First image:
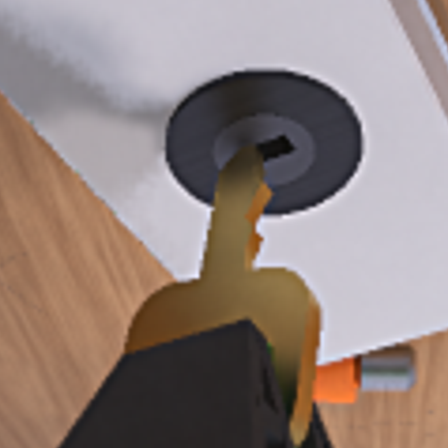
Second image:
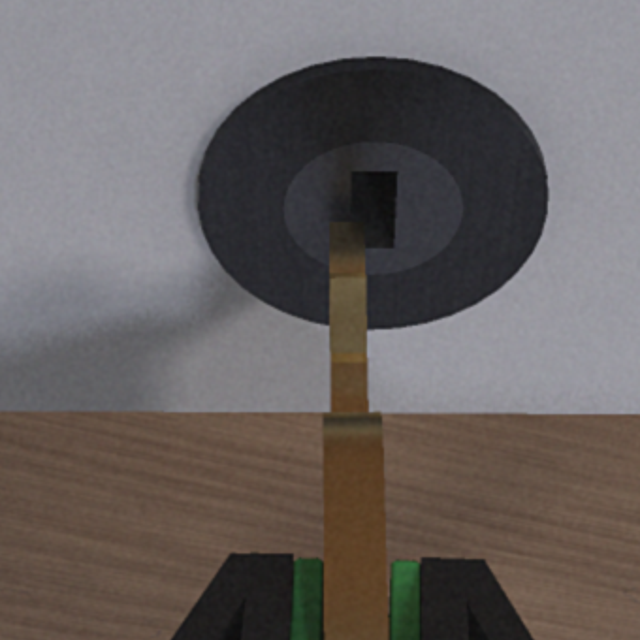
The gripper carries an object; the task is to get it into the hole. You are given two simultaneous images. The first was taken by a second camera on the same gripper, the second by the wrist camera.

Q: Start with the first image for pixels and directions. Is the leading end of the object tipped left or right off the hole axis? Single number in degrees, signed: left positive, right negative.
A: -8.5
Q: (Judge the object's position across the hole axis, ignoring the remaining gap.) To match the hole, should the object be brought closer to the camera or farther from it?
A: Farther
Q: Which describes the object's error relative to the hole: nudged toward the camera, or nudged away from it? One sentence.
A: It's nudged toward the camera.
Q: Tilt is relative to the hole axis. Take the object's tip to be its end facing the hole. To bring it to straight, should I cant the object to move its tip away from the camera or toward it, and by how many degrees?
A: Tip away from the camera, 4.9°
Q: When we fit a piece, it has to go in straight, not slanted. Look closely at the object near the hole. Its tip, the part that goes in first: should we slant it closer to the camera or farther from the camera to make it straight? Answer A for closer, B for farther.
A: B
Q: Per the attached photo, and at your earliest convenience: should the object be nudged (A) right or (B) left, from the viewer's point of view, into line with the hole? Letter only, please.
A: A
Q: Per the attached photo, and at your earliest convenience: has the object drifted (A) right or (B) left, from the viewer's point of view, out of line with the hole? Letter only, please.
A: B
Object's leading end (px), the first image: (251, 151)
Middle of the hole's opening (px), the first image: (264, 152)
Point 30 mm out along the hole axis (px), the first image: (270, 360)
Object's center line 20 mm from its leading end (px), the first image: (227, 292)
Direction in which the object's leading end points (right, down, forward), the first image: [0.15, -0.81, 0.56]
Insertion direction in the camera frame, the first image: [0.01, -0.77, 0.64]
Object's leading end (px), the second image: (346, 230)
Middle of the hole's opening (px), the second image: (373, 210)
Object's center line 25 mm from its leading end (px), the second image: (351, 557)
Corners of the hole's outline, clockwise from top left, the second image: (351, 170), (397, 170), (394, 248), (349, 247)
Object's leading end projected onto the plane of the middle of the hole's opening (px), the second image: (346, 218)
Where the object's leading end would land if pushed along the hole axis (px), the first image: (251, 144)
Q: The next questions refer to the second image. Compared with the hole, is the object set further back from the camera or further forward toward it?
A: Further back
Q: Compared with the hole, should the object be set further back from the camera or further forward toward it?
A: Further forward
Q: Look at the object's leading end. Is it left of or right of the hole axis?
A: Left
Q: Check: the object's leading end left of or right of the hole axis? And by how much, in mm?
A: Left, 1.9 mm
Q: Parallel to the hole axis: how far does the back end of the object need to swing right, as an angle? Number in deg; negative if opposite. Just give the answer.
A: -0.5
